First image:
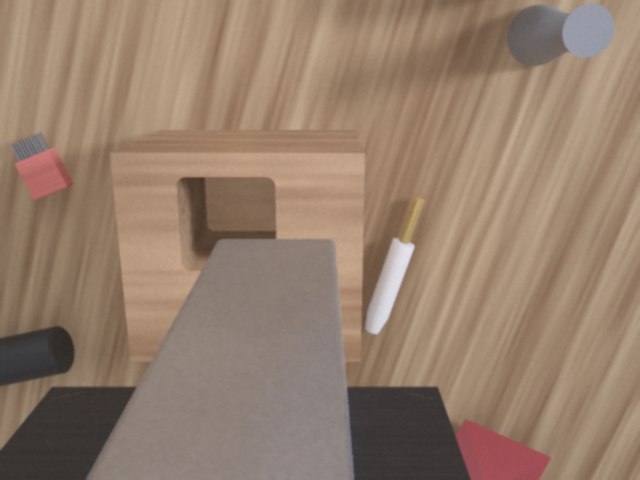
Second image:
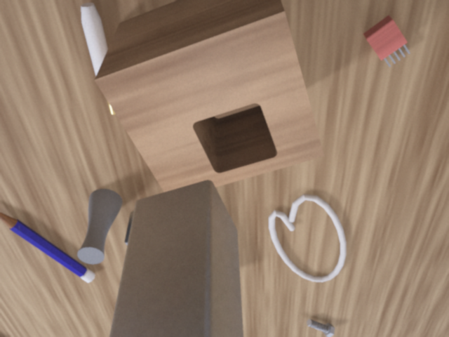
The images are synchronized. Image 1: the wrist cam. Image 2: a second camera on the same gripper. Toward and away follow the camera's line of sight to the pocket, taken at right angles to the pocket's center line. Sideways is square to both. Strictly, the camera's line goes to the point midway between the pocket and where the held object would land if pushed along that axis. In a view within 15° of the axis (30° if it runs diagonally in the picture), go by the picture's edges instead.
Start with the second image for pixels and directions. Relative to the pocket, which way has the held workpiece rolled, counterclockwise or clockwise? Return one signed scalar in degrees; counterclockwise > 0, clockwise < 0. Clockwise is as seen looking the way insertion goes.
0
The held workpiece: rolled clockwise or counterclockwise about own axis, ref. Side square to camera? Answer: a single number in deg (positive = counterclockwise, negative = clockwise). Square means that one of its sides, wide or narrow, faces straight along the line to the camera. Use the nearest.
25
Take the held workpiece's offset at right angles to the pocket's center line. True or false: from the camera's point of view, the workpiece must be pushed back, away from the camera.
False
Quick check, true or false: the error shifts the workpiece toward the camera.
False
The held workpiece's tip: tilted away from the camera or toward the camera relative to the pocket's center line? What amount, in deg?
0°
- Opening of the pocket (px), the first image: [227, 225]
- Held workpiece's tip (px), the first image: [276, 294]
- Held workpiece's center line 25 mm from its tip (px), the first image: [267, 344]
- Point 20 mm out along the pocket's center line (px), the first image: [216, 245]
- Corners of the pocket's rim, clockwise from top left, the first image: [175, 177], [275, 177], [277, 270], [182, 270]
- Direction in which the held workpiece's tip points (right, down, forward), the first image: [0.00, -0.29, 0.96]
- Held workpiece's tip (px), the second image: [188, 217]
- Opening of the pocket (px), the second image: [236, 140]
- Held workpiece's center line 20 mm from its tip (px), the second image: [185, 266]
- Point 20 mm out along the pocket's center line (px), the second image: [238, 172]
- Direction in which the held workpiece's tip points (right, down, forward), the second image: [-0.02, -0.64, 0.77]
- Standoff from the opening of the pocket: 41.5 mm
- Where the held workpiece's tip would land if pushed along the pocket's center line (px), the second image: [192, 143]
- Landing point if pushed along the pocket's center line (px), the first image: [286, 241]
